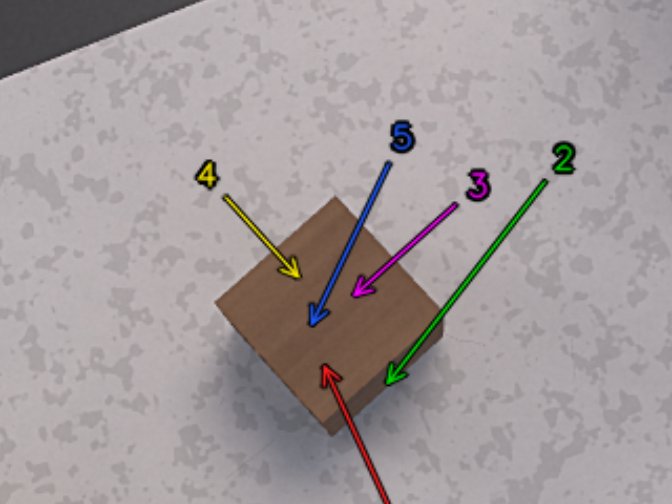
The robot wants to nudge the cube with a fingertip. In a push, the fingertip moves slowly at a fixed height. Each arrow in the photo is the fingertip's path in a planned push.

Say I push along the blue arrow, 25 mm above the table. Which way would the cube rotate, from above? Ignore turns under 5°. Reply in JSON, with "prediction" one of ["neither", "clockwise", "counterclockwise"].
{"prediction": "counterclockwise"}
